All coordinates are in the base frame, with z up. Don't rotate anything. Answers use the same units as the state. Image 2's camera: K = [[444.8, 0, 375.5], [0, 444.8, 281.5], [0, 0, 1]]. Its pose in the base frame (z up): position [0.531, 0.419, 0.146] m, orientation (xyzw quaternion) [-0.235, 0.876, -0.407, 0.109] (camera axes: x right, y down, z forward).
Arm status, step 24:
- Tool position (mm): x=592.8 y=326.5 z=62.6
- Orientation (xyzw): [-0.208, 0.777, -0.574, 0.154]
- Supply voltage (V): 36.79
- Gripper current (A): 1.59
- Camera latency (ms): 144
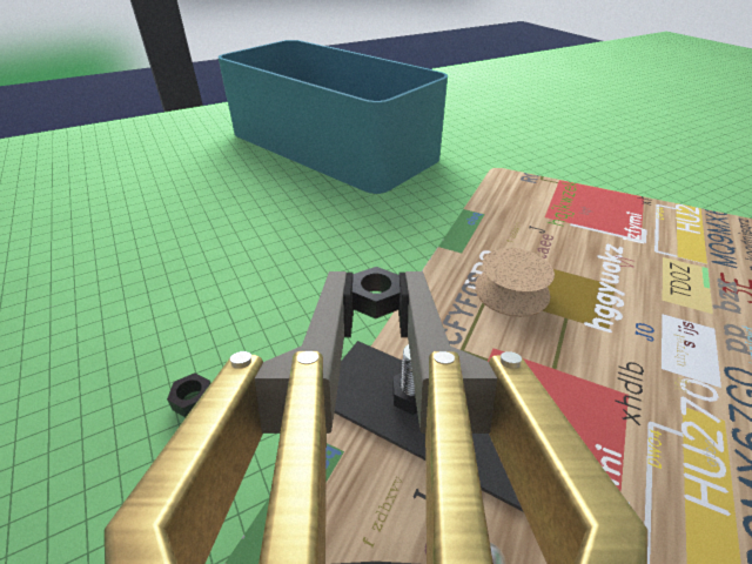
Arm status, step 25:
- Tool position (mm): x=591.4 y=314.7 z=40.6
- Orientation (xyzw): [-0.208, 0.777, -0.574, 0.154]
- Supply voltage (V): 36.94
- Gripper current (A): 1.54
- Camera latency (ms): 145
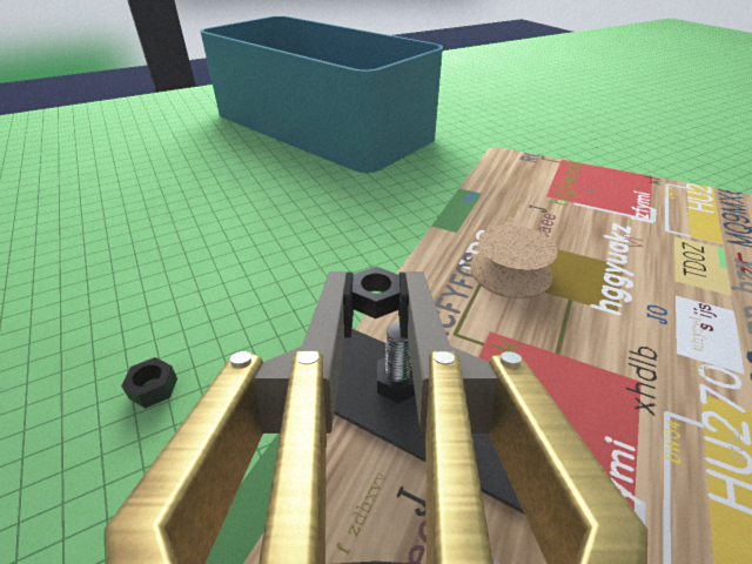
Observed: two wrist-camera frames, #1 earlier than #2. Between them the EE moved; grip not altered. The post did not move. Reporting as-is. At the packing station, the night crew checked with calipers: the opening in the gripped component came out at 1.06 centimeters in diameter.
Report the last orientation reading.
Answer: [-0.208, 0.777, -0.574, 0.154]
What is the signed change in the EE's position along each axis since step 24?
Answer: x=-1.4 y=-11.8 z=-22.0
